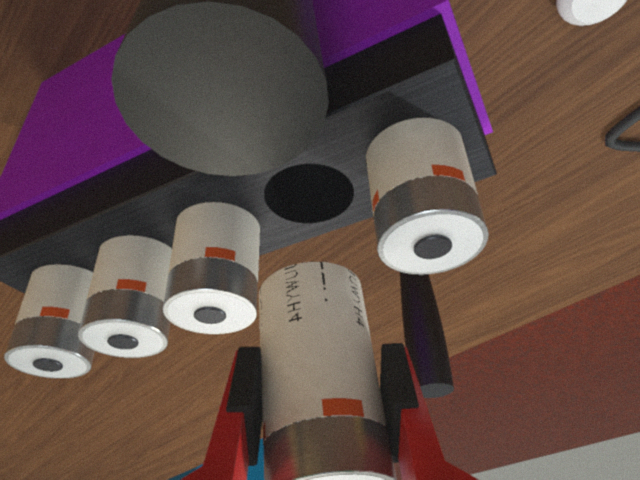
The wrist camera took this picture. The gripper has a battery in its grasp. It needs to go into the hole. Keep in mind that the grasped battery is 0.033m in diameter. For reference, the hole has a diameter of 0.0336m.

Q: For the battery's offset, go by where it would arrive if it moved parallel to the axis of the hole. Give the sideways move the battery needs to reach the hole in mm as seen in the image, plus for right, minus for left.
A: +1 mm
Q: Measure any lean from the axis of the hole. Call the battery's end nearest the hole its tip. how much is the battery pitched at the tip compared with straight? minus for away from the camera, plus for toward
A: -4°
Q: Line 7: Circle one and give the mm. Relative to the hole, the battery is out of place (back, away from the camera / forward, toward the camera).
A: Forward, toward the camera, 1 mm
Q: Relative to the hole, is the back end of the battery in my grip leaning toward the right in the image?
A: Yes
